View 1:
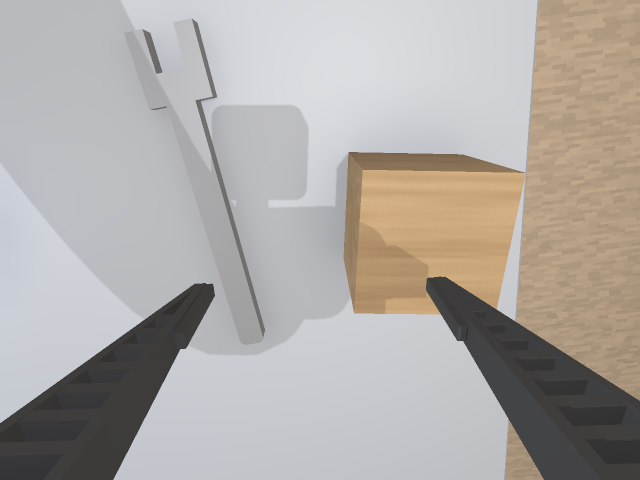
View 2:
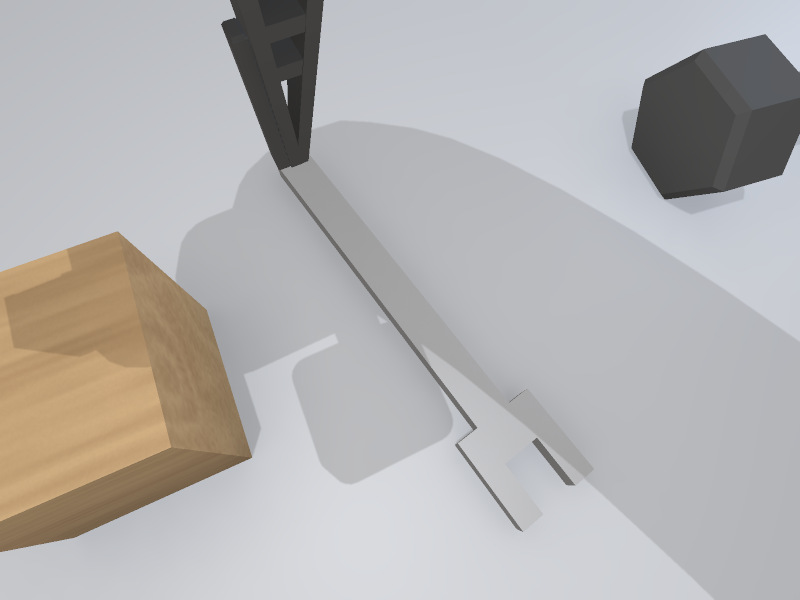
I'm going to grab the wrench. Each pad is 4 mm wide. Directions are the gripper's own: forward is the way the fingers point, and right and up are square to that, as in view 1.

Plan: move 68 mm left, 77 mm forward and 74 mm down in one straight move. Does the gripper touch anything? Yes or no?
No

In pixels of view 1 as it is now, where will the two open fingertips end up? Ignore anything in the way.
[144, 347] and [252, 344]
